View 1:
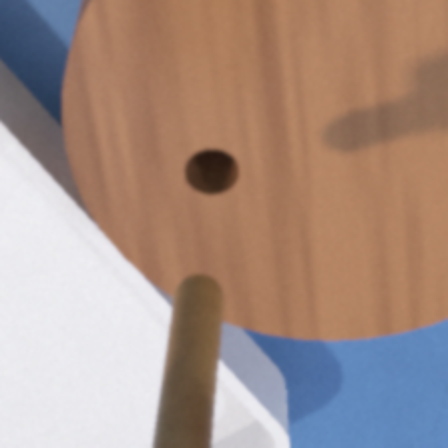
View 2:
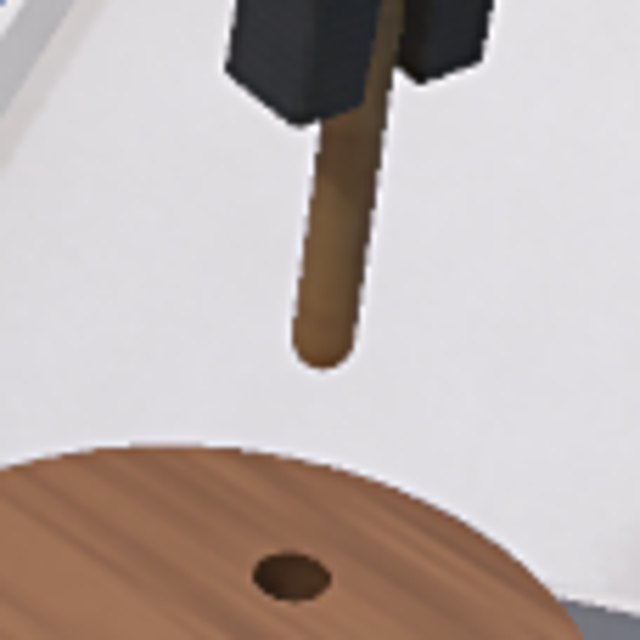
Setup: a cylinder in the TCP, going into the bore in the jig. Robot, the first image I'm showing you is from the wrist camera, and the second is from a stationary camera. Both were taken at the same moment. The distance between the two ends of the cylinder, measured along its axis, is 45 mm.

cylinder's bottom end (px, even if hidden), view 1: (200, 284)
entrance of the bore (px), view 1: (211, 171)
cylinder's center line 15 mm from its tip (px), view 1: (191, 361)
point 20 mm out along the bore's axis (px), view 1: (211, 251)
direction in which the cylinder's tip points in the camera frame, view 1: [0.01, -0.42, 0.91]
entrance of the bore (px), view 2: (291, 577)
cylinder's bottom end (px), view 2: (319, 364)
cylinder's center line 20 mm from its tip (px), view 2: (342, 200)
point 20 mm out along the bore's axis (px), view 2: (305, 423)
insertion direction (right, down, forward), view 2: [-0.08, 0.88, 0.46]
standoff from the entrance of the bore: 27.0 mm
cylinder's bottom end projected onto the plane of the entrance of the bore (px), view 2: (301, 572)
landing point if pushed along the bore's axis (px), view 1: (203, 172)
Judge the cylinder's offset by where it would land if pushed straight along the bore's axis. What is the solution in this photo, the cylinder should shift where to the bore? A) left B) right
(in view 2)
A
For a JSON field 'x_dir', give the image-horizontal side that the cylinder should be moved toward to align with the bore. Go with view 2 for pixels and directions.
left
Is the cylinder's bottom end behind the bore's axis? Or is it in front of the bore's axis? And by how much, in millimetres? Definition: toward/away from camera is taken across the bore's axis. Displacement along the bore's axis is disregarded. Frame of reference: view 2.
0.9 mm behind
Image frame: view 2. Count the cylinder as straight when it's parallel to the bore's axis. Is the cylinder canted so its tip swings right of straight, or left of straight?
Left
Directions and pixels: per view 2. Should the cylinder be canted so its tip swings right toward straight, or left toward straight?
Right
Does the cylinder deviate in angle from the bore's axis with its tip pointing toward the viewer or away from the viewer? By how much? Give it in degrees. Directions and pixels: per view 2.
2 degrees toward
